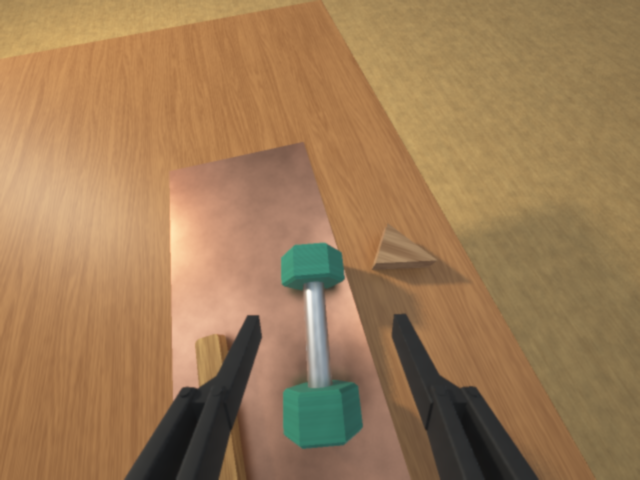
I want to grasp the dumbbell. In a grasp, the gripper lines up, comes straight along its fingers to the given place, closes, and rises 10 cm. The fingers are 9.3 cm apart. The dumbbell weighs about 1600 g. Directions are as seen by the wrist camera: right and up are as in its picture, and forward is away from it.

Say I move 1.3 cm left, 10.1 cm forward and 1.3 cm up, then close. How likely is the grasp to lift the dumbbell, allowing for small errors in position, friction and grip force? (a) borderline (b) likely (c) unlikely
c
